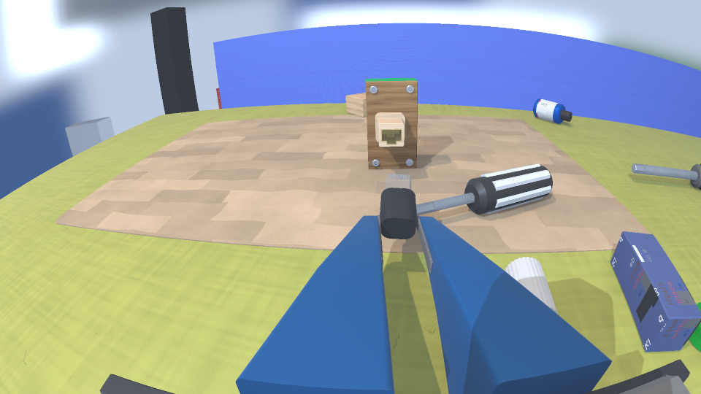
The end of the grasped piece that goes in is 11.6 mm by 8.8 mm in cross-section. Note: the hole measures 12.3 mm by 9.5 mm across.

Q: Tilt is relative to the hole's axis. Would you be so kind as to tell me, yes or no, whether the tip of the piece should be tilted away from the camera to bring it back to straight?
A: Yes
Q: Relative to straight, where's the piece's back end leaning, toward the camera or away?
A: It's leaning away from the camera.
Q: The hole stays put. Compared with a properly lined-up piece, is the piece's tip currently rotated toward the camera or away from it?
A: The tip is rotated 8° toward the camera.
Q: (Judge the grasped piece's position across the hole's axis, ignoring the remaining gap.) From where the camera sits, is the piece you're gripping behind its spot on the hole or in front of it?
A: Behind
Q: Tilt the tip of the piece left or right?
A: Left
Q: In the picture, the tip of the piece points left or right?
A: right
